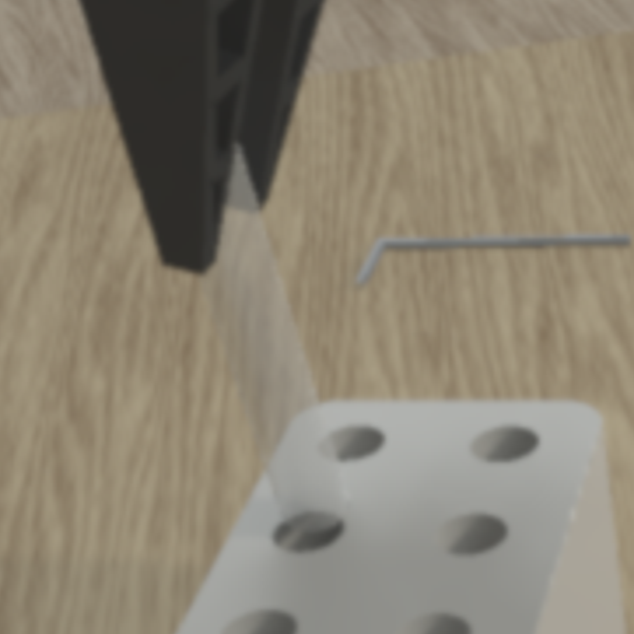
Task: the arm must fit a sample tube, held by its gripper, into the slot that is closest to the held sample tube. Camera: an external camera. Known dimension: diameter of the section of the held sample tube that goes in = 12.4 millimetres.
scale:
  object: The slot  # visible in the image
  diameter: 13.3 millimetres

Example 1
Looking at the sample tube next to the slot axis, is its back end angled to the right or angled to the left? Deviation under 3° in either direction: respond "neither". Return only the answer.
left
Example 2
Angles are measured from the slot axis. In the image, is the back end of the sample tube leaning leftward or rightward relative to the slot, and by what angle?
Leftward, 5°
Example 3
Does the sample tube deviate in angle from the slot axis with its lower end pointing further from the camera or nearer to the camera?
further
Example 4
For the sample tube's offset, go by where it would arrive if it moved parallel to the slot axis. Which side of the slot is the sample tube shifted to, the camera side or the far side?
The far side, 3 mm.
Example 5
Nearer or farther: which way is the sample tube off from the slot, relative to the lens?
Farther
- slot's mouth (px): (308, 531)
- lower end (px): (316, 510)
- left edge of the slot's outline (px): (272, 539)
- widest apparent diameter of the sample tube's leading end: 62 px
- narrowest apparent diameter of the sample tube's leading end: 41 px
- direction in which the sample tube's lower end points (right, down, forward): [0.16, 0.72, 0.67]
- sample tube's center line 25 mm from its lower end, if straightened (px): (293, 391)
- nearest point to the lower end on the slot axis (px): (306, 520)
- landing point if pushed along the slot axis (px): (318, 521)
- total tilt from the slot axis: 12°
